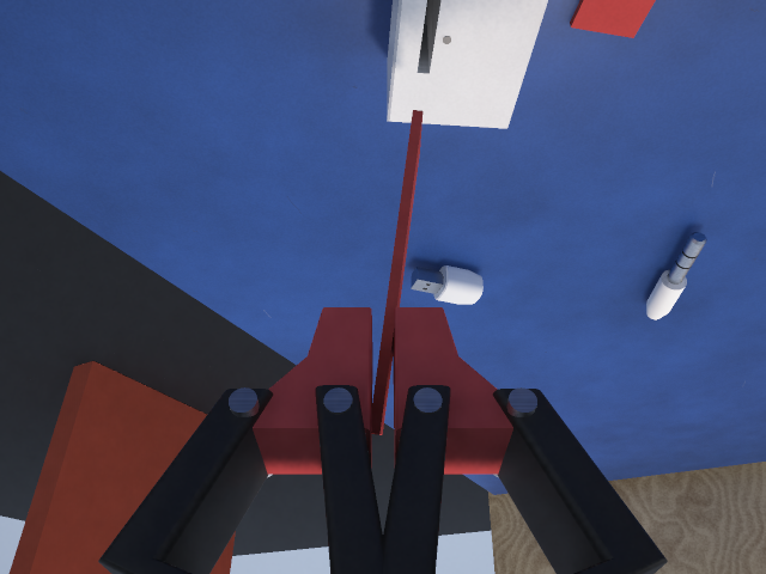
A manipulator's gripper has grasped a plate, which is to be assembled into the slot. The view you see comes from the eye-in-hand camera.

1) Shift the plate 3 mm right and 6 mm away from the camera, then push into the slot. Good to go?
No. That move goes the wrong way. Swing the plate's rear end 9 degrees right and 19 degrees toward the camera, pivoting on its tip. Turn it 4 degrees clockwise, as seen from its rear end. Move the plate 3 mm right and 6 mm toward the camera. Then guide it straight in.
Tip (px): (416, 131)
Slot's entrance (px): (428, 38)
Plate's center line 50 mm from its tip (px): (385, 359)
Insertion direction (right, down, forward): [0.01, -0.84, 0.55]
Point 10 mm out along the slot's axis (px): (429, 65)
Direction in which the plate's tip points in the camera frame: [0.13, -0.96, 0.23]
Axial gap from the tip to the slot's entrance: 25 mm
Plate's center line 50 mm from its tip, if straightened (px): (422, 334)
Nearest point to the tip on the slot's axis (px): (432, 110)
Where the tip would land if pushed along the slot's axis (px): (414, 59)
